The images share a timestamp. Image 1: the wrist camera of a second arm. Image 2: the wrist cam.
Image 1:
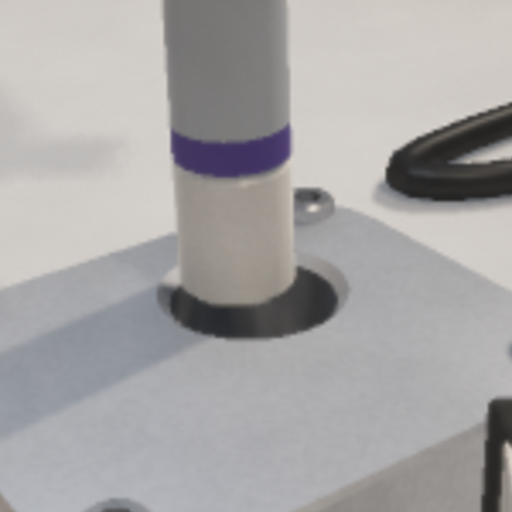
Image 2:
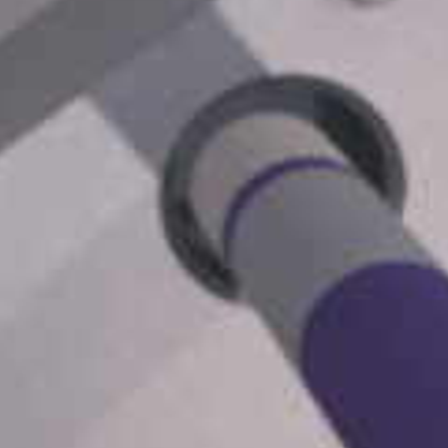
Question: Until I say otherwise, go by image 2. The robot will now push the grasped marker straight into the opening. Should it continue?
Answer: Yes. It's lined up and straight, so push it straight in.
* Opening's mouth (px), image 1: (252, 289)
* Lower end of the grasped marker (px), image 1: (237, 283)
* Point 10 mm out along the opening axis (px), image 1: (248, 202)
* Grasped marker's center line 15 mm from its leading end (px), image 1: (231, 152)
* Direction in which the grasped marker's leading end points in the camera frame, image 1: [0.06, 0.93, 0.35]
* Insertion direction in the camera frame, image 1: [0.06, 0.94, 0.35]
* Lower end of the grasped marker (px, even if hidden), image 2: (263, 182)
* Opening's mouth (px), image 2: (282, 193)
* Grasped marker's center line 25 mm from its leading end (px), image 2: (330, 270)
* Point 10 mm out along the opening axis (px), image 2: (308, 226)
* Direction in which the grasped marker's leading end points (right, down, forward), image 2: [0.03, -0.32, 0.95]
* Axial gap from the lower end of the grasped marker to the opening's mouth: 0 mm
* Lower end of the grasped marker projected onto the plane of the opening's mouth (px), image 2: (263, 182)
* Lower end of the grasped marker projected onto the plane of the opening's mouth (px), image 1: (237, 285)
